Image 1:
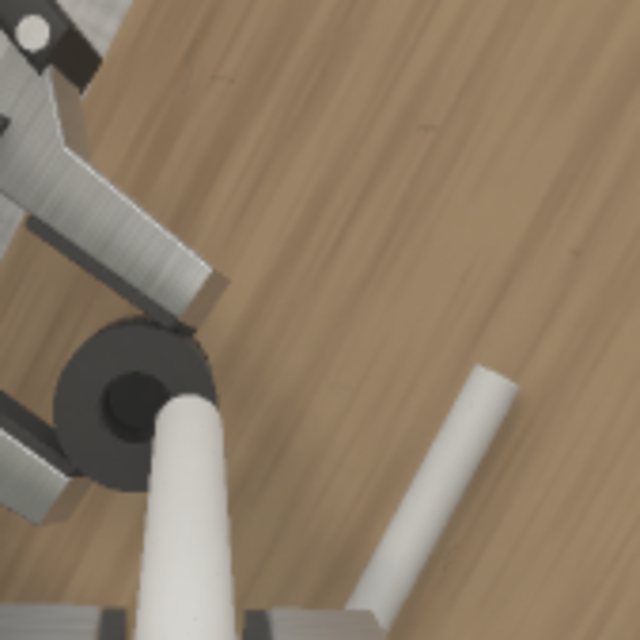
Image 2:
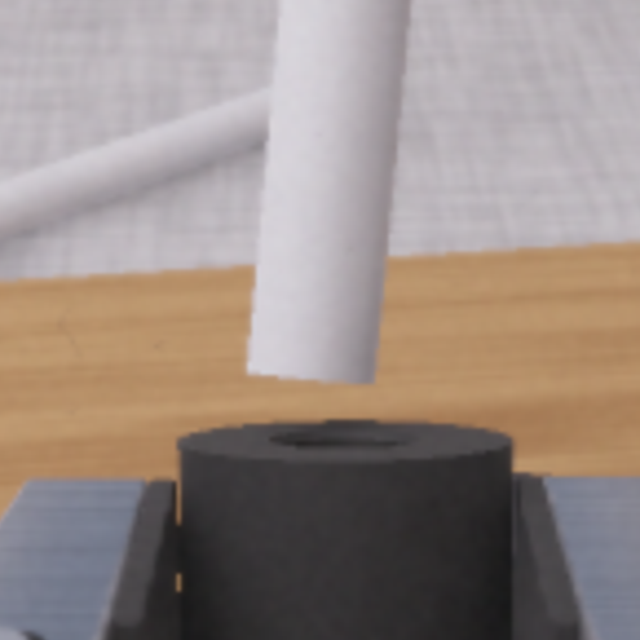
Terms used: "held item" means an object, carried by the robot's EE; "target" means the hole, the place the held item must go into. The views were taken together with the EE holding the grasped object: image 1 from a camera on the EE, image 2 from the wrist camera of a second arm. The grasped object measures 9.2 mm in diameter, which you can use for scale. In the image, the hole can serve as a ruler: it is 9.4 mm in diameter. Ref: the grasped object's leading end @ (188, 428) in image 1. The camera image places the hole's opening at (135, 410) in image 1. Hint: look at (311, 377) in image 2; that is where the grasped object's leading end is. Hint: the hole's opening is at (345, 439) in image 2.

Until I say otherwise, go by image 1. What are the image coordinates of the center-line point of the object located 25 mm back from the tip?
(188, 472)
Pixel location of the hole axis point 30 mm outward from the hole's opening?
(128, 432)
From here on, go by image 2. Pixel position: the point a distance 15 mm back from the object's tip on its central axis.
(330, 166)
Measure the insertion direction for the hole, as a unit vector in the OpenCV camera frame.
[0.00, 0.98, 0.17]
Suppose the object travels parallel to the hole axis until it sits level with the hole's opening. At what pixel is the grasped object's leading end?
(311, 426)
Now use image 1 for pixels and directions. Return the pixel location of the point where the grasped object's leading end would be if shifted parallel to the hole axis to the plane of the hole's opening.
(188, 426)
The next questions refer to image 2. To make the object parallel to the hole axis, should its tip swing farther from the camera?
yes
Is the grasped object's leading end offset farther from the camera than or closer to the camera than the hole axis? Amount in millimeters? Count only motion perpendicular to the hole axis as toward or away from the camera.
7 mm farther
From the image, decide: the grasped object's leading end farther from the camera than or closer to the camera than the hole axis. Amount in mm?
7 mm farther
